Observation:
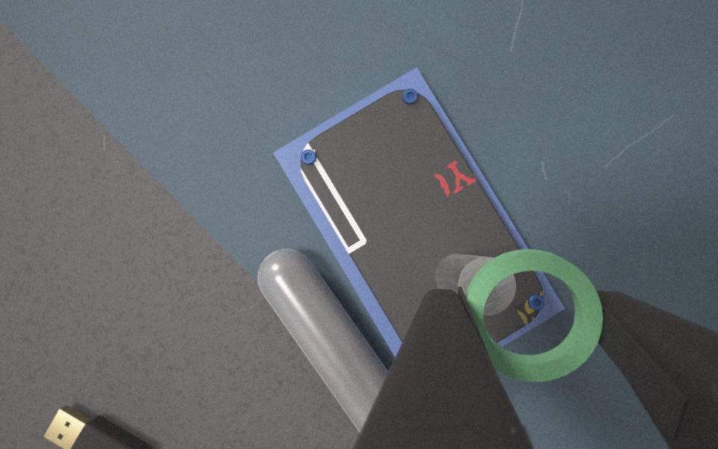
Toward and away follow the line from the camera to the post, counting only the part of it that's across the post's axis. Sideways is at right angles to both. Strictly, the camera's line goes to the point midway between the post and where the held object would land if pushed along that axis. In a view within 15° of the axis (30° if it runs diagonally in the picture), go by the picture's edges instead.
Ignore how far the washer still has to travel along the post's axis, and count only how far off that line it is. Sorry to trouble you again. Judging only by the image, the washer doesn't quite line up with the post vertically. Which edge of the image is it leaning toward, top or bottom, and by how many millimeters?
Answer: Bottom, 2.1 mm

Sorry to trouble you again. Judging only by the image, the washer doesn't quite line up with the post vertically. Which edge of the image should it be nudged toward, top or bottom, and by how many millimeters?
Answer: Top, 2.1 mm

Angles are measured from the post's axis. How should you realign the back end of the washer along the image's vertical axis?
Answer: Tilt it up

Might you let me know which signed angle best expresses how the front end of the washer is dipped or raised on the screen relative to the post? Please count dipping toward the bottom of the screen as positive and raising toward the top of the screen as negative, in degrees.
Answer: -9.1°

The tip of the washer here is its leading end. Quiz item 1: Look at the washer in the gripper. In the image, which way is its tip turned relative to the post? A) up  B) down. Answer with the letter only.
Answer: A

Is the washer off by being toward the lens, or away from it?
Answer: Toward the lens, 2.2 mm.

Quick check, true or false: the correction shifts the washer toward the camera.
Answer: False

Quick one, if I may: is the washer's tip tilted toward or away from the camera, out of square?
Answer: Away

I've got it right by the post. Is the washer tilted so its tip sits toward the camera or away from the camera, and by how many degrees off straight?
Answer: Tip away from the camera, 7.2°
